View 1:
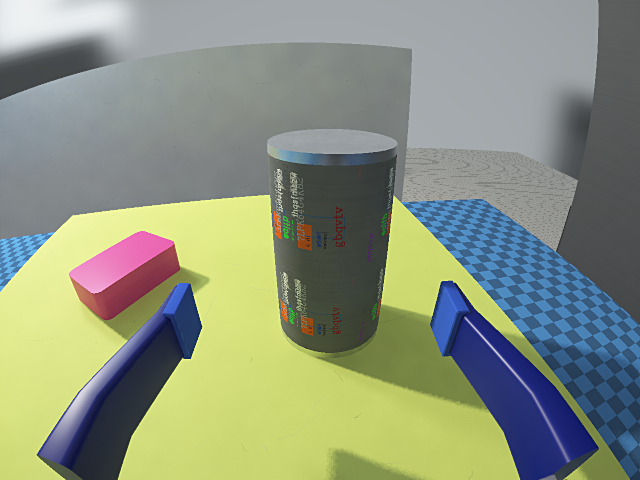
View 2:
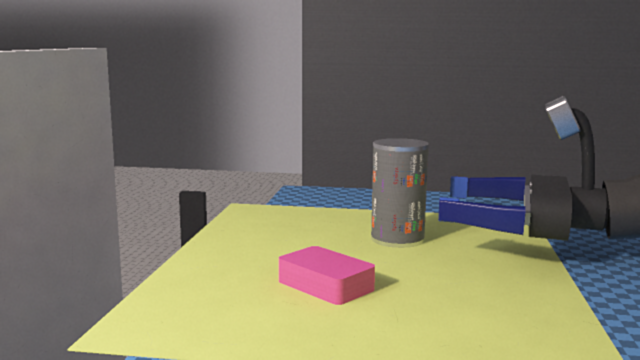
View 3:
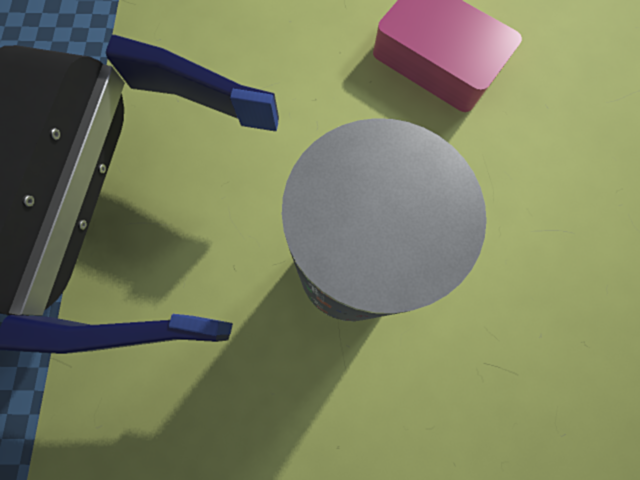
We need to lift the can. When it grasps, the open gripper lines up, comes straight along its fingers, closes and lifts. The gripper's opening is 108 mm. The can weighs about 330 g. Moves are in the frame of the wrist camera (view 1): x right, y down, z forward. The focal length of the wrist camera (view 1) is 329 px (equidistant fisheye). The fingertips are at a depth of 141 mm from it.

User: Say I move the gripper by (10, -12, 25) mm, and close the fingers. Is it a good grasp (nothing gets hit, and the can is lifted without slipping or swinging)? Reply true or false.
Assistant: false

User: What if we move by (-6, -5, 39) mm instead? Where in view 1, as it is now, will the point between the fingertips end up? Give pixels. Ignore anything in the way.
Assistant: (305, 284)

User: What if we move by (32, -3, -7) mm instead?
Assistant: (392, 302)
